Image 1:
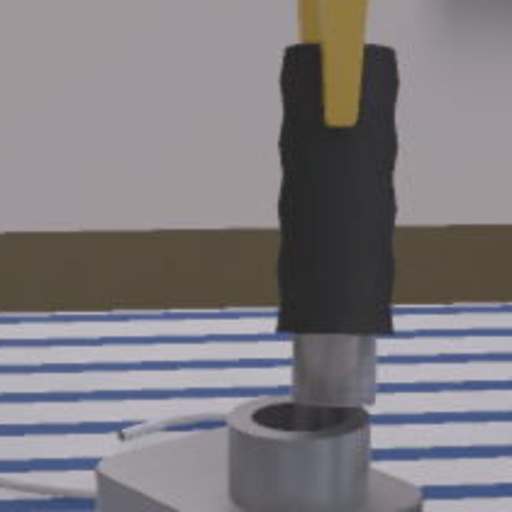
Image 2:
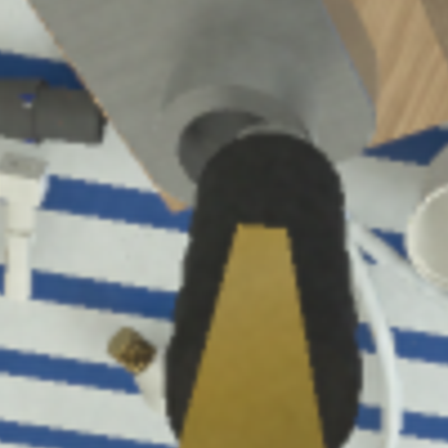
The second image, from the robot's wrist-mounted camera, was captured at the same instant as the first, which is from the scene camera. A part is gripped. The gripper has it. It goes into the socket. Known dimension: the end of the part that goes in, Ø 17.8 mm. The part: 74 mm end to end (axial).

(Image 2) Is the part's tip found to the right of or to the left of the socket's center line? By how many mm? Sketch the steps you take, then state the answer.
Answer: Leading end at (271, 167), socket at (232, 155)
Gap along the axis ≈ 2.3 mm
Pushed straight in, it lands at (272, 160)
Its miss has a component of 40.2 px right
Scale that way ≈ 5.49 px/mm
Offset = 40.2 / 5.49 = 7.3 mm
Answer: 7.3 mm right
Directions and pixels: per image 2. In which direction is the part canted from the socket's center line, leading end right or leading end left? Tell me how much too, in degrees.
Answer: 2 deg left
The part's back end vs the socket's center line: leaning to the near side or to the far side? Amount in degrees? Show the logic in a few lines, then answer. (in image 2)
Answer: If it were straight, the part would be seen about 37° from end-on
It's seen about 23° from end-on
Its back end leans 37 - 23 = 14° to the near side, so its leading end points to the far side
Answer: 14 deg to the near side
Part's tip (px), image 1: (333, 404)
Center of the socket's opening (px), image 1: (299, 416)
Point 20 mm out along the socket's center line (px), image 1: (299, 324)
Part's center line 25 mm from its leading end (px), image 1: (335, 285)
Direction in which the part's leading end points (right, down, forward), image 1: [-0.02, 1.00, 0.06]
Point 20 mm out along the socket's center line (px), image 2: (218, 225)
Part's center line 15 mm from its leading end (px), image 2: (270, 202)
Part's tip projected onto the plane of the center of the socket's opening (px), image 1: (333, 414)
